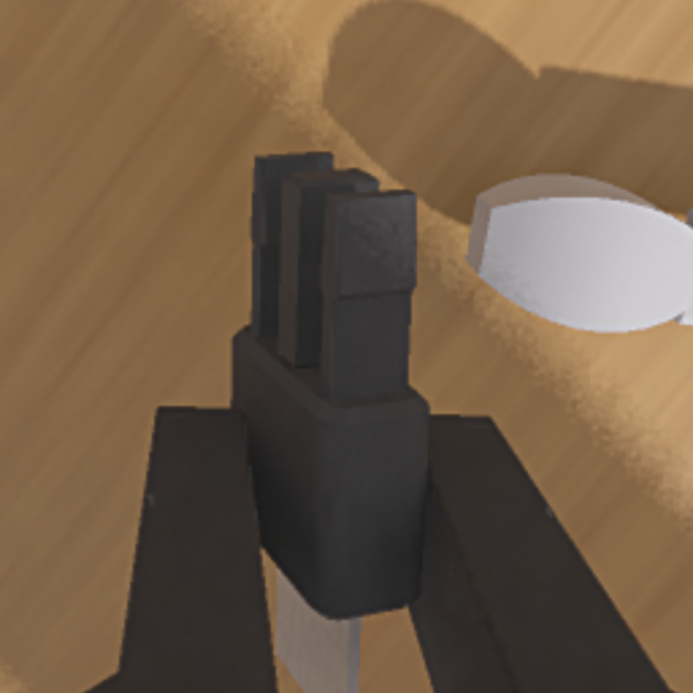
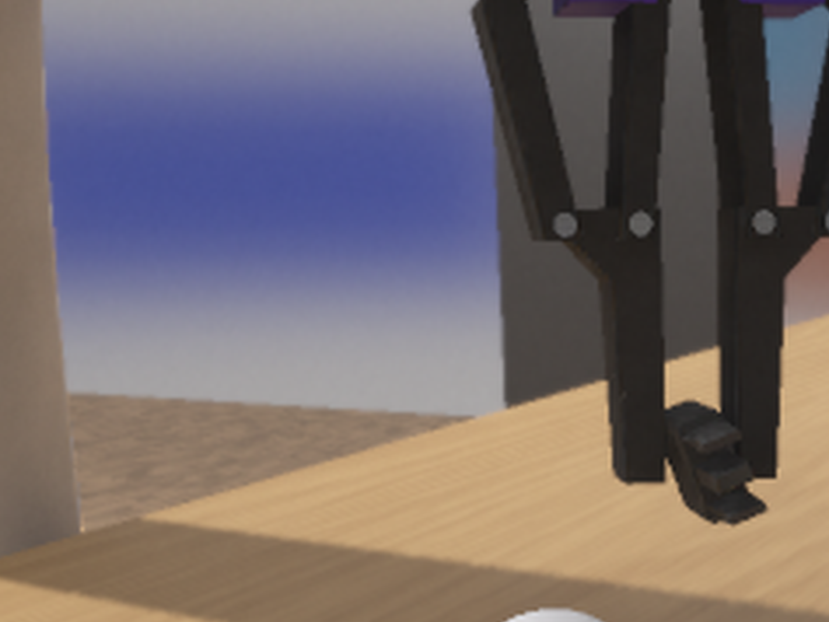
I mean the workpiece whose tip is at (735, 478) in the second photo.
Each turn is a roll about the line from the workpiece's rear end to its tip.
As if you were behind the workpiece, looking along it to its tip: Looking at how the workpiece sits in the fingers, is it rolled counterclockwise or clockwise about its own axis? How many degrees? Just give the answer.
Clockwise, 20°
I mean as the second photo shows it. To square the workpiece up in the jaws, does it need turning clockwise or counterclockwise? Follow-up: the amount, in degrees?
Clockwise, 20°
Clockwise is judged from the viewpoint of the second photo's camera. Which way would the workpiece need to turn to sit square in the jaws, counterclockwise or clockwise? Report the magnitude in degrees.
Clockwise, 20°
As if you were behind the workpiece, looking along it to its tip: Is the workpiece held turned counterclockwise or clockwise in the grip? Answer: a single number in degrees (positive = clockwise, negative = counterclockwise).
20
